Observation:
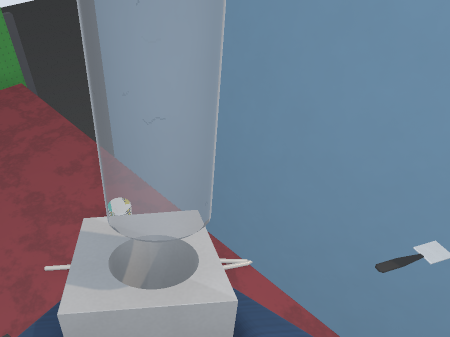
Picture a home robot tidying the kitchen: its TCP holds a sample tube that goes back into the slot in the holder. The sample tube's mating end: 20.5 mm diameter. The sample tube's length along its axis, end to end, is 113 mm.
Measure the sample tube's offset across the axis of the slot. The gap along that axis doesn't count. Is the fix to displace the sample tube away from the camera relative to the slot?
Yes
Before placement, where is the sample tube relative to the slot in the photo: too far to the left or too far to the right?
It's too far to the right.
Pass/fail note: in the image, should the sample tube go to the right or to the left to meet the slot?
To the left
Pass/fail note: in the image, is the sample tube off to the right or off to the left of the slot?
Off to the right
